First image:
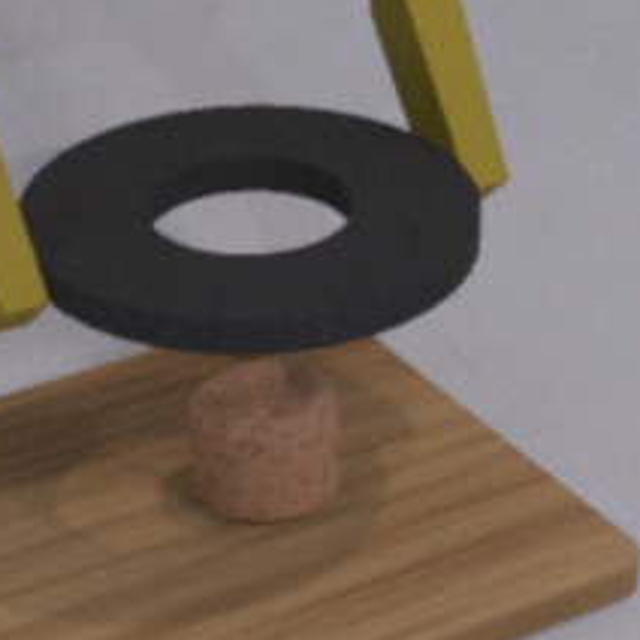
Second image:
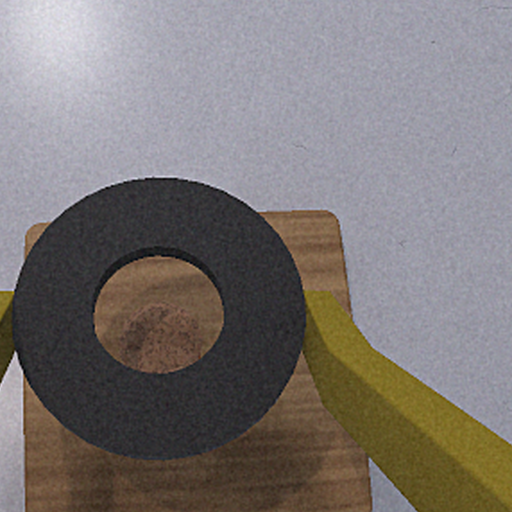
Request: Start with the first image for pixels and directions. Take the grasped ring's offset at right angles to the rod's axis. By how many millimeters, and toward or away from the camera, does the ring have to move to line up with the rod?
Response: 1.0 mm toward the camera.
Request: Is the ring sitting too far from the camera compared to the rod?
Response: Yes
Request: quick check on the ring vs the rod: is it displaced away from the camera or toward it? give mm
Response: away from the camera, 1.0 mm
